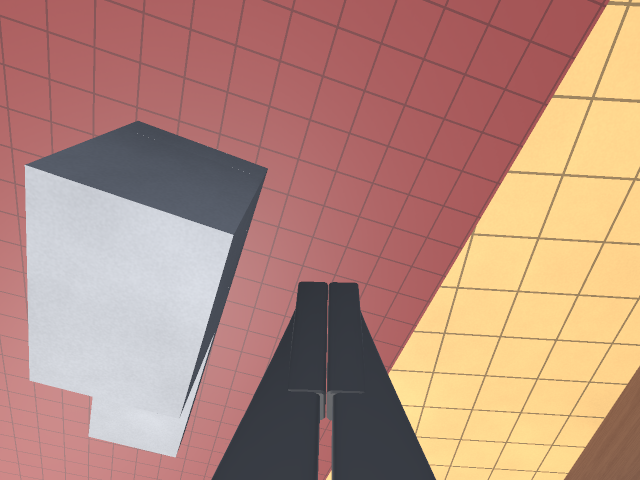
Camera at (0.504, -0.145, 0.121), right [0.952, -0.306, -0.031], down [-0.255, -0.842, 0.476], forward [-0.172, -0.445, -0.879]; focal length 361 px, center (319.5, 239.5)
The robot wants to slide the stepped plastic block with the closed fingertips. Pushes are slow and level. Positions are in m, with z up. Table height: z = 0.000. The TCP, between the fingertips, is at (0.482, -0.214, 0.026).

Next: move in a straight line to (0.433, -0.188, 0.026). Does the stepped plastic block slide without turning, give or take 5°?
No
